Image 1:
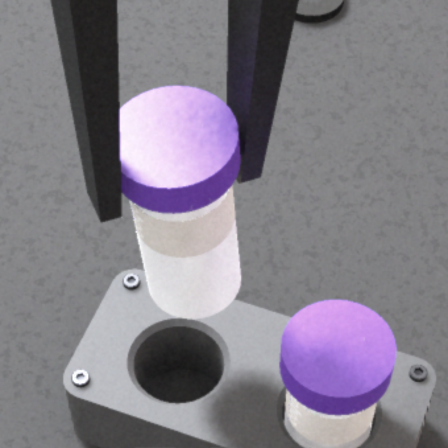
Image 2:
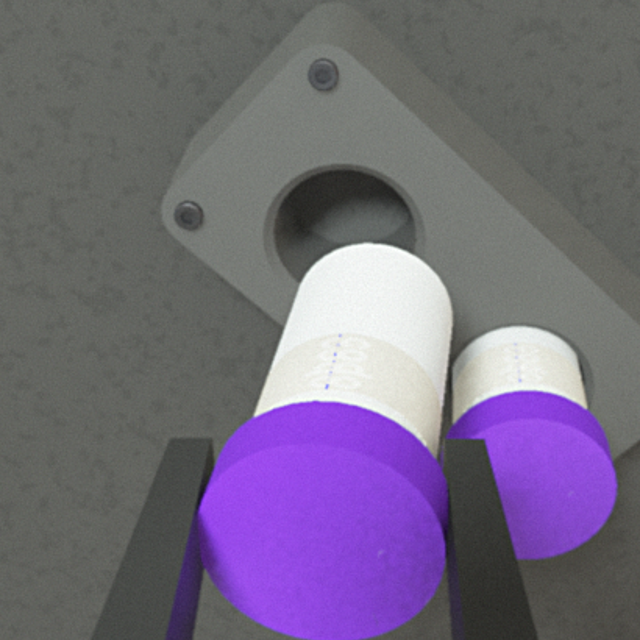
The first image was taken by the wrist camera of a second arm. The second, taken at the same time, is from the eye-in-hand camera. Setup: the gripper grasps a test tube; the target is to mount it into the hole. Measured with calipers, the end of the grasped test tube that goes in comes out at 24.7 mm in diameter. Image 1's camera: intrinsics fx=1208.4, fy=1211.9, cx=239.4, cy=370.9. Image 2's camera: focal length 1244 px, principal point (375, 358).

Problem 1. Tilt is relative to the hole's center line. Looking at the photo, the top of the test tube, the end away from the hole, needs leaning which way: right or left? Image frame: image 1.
right

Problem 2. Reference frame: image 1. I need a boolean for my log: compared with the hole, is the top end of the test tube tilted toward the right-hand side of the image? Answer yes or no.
no

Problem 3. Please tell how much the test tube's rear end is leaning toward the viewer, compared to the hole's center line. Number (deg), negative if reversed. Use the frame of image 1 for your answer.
1

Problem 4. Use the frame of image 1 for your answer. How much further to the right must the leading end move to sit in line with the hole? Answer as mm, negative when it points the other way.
-5.5

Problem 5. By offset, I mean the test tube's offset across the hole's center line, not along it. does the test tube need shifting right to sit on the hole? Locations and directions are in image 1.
no

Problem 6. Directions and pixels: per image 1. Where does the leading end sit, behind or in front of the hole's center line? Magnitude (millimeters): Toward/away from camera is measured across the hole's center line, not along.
4.5 mm behind
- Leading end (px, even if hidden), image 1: (194, 281)
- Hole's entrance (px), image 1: (178, 360)
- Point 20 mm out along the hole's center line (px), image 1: (176, 321)
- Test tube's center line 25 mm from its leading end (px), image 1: (186, 224)
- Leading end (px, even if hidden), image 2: (374, 312)
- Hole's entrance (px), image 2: (344, 240)
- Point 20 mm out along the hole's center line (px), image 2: (337, 291)
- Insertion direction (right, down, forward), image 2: [0.04, -0.51, 0.86]
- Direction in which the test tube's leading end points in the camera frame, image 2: [0.11, -0.51, 0.85]
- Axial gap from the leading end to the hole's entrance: 31.6 mm
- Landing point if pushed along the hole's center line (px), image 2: (381, 228)
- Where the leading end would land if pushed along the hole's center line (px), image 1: (197, 346)

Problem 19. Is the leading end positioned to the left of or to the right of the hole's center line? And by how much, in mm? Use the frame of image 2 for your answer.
6.4 mm right

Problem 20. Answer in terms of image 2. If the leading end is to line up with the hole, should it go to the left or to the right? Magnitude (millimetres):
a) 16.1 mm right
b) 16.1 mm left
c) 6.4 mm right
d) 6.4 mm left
d
